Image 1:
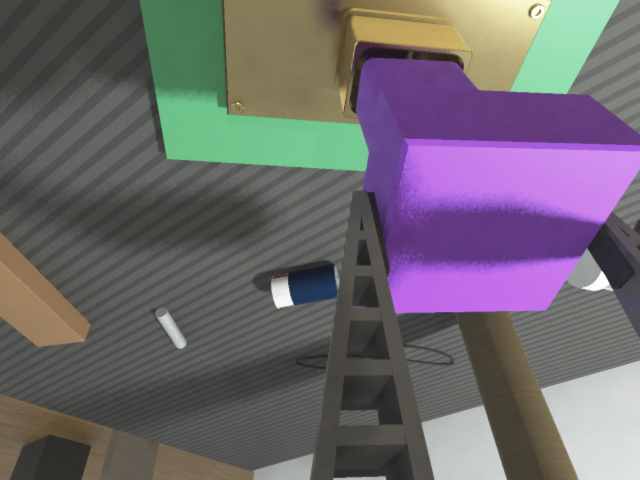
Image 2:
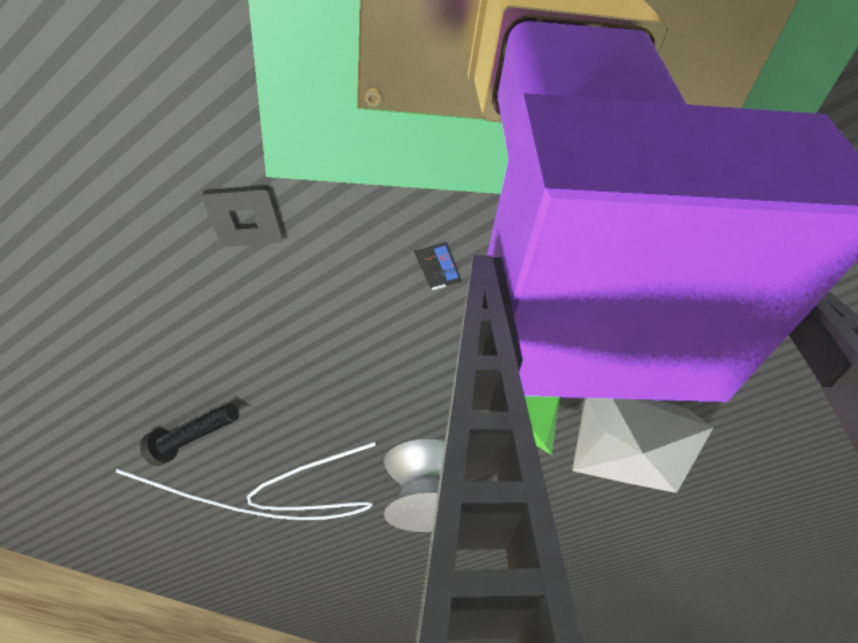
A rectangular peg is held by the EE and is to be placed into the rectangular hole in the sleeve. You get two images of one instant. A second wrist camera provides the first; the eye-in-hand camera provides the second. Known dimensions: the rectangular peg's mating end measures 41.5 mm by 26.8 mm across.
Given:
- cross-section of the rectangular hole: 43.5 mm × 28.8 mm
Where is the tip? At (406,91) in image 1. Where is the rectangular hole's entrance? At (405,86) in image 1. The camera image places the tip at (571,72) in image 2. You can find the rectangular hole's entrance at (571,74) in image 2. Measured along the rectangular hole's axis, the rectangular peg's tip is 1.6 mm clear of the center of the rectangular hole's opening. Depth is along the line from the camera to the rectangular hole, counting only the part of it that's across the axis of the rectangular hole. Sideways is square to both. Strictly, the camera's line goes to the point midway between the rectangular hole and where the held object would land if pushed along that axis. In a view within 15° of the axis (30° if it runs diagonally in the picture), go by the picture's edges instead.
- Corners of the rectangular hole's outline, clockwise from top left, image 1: (361,47), (465,57), (443,120), (349,112)
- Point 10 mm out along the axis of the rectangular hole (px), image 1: (409,98)
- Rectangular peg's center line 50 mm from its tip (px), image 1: (440,152)
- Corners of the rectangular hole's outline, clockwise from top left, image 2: (511,16), (658,32), (622,125), (491,113)
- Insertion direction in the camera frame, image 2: [-0.05, -0.72, 0.69]
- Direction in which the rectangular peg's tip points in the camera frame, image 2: [-0.02, -0.78, 0.63]
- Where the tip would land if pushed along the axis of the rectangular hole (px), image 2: (570,69)
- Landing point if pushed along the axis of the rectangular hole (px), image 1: (405,89)

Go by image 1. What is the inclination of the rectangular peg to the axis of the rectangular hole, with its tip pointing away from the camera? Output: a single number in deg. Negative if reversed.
3

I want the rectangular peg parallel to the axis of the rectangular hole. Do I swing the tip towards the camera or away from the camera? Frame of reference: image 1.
Towards

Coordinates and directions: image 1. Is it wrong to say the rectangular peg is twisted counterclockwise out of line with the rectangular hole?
No

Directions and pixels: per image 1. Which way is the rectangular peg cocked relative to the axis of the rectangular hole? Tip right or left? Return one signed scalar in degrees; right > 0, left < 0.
-4

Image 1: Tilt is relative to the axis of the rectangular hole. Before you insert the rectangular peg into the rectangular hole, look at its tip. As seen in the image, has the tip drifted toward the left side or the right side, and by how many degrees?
The left side, 4 degrees

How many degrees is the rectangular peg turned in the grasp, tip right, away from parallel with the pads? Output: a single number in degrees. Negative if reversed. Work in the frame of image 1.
-1

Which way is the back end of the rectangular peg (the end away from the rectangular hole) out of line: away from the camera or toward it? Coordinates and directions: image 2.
Away from the camera

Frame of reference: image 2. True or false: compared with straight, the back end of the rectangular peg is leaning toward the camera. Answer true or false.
false
